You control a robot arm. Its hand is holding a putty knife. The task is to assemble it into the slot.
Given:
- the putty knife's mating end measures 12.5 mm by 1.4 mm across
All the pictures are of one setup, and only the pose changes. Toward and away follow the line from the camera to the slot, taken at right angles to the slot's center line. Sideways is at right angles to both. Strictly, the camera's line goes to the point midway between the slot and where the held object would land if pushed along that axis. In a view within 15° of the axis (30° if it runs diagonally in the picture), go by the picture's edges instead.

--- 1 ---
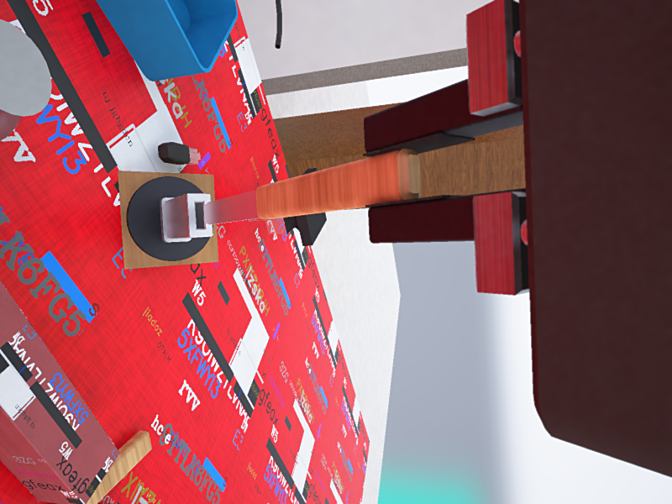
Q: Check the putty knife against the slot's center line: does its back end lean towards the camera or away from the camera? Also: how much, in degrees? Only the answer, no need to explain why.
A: 0 degrees

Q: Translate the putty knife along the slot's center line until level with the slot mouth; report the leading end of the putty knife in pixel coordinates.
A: (200, 215)

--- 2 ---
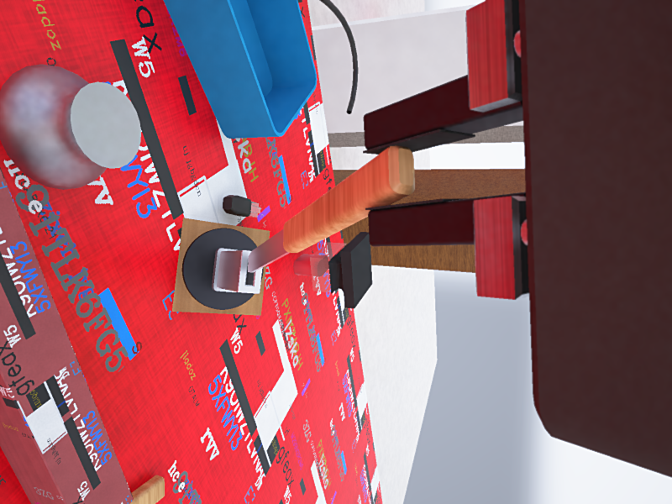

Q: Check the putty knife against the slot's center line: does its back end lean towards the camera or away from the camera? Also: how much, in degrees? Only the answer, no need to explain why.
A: Towards, 5 degrees

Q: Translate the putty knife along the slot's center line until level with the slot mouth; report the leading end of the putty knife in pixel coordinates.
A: (247, 264)

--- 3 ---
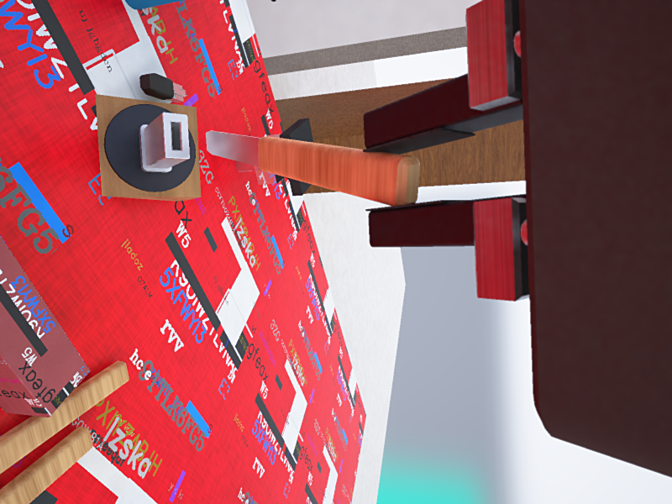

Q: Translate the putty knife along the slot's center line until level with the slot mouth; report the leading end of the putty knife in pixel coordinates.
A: (198, 145)

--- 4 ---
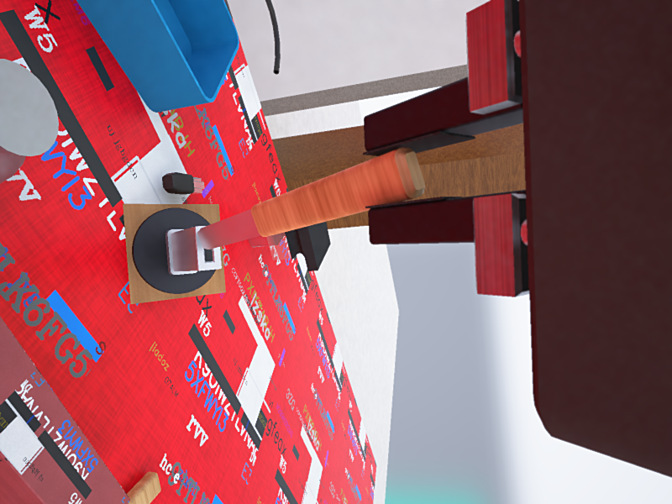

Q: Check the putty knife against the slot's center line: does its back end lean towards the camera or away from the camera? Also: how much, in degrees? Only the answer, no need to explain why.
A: Away, 1 degree

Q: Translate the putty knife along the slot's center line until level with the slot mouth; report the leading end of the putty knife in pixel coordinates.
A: (200, 240)

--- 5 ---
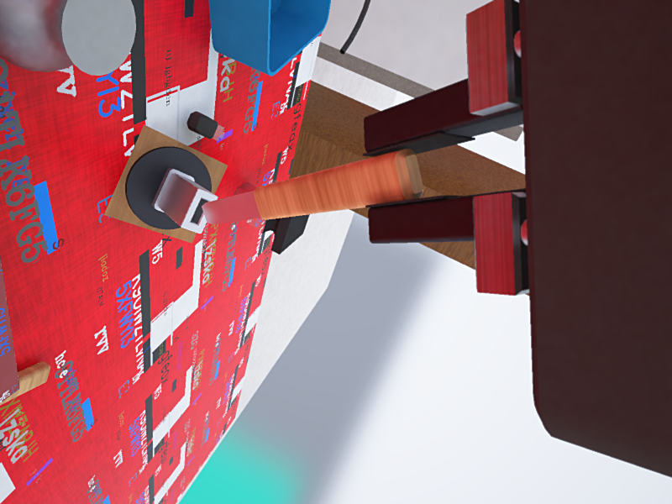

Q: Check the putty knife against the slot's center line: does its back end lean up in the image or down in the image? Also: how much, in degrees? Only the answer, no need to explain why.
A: Up, 20 degrees

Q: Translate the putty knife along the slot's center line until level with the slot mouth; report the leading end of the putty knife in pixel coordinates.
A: (196, 208)
